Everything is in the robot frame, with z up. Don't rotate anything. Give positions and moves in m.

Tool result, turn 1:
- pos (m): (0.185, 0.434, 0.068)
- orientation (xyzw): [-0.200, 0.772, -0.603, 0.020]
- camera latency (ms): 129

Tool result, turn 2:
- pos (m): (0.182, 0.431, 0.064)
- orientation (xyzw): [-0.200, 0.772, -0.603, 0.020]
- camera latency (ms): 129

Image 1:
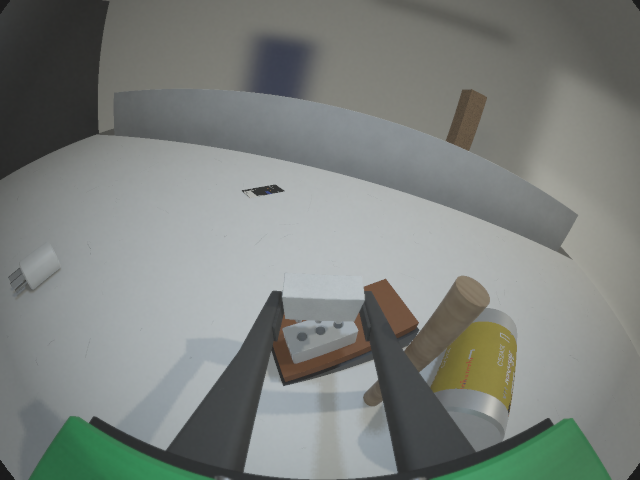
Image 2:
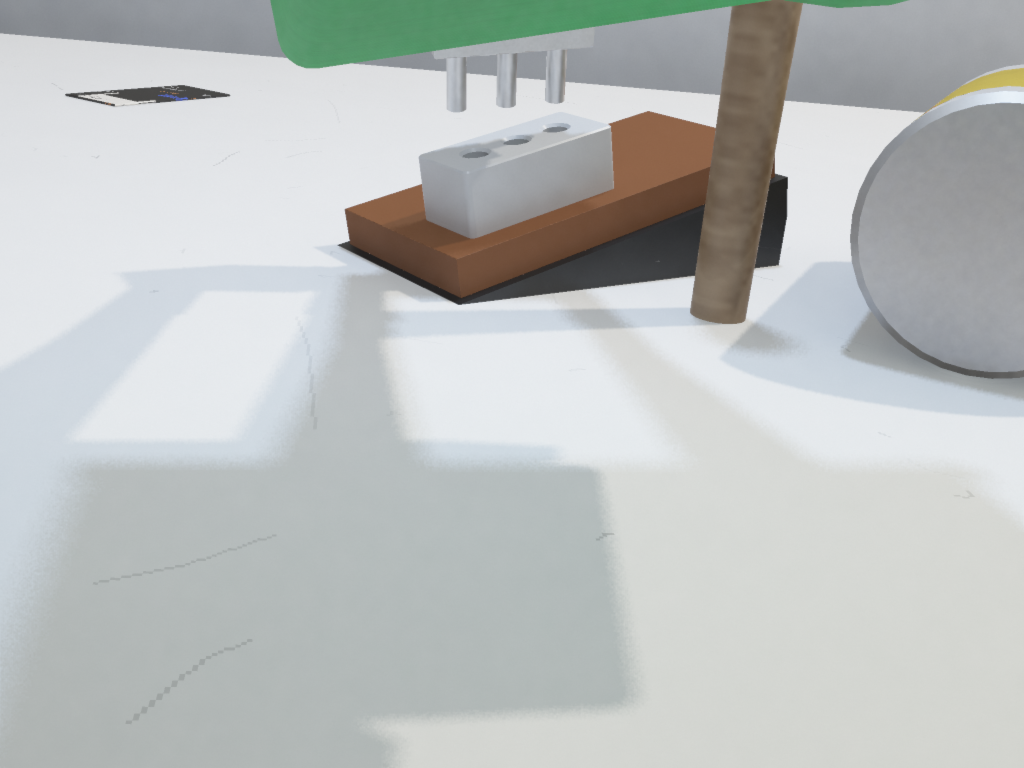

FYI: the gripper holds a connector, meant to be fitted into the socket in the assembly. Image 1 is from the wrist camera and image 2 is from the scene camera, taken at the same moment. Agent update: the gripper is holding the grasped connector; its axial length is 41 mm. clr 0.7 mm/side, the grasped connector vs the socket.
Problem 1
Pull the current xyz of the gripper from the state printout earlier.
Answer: (0.182, 0.431, 0.064)
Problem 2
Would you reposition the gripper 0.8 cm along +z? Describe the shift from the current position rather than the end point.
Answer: (0.000, 0.000, 0.008)
